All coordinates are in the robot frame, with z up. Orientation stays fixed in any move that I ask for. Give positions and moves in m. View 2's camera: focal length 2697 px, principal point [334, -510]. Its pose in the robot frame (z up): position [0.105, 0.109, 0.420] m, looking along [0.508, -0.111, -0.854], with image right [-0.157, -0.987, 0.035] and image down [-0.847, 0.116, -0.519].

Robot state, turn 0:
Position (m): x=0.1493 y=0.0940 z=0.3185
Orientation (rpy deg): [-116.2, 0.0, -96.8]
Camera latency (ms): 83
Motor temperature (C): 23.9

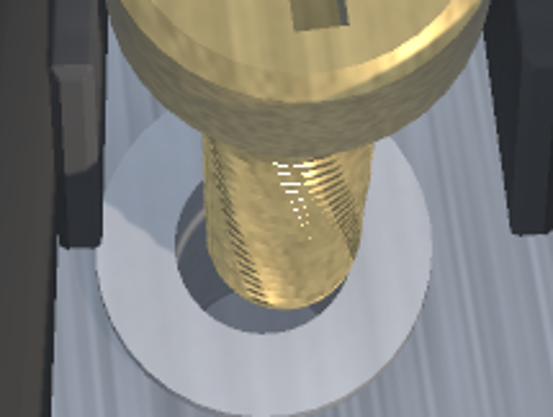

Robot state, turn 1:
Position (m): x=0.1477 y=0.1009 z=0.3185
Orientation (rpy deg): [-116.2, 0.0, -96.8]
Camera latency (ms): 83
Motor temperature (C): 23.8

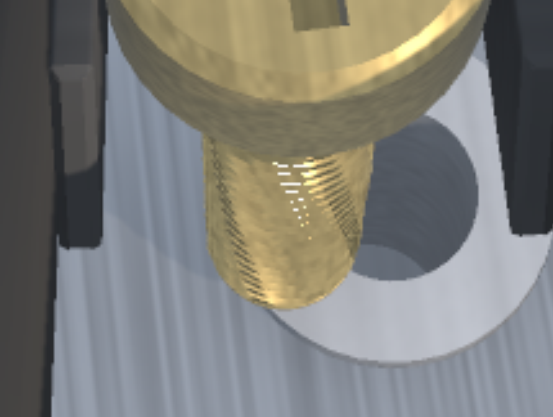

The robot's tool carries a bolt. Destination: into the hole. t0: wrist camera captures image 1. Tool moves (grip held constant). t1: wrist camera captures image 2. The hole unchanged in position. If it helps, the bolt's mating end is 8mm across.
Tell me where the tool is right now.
x=0.1477 y=0.1009 z=0.3185
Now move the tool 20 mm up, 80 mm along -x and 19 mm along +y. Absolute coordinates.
x=0.0677 y=0.1199 z=0.3385
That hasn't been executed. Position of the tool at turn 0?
x=0.1493 y=0.0940 z=0.3185
